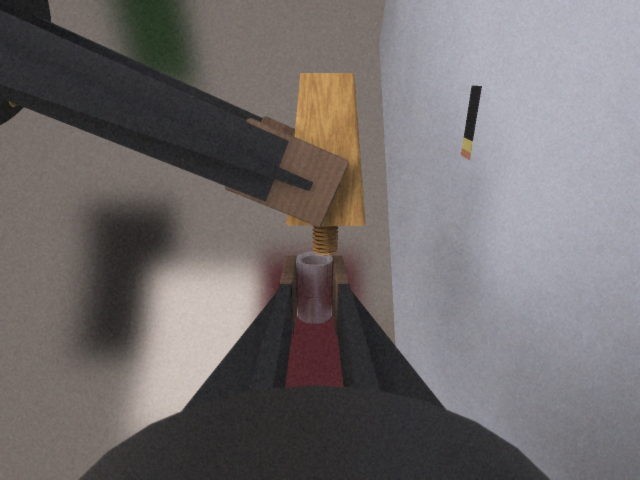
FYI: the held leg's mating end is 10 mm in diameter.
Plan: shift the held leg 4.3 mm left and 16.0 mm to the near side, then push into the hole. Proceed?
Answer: Not yet. That move goes the wrong way. Tilt the held leg's rear end 3° to the near side, pivoting on its tip. Move the held leg 4.3 mm left and 16.0 mm to the far side. Then slide it straight in.

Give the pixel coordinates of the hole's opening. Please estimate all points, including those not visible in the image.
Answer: (314, 258)

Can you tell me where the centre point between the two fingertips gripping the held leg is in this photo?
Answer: (332, 185)

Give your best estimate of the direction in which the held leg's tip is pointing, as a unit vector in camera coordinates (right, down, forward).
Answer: [-0.01, 0.95, 0.30]

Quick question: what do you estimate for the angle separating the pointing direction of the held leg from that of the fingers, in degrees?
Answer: 67°

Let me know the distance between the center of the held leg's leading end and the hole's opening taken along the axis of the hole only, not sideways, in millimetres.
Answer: 9.9 mm

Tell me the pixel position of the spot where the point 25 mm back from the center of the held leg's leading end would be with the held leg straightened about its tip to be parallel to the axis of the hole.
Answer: (325, 187)

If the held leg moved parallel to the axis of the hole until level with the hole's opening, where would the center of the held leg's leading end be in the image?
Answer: (324, 274)

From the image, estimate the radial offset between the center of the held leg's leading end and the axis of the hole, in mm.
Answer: 16.5 mm
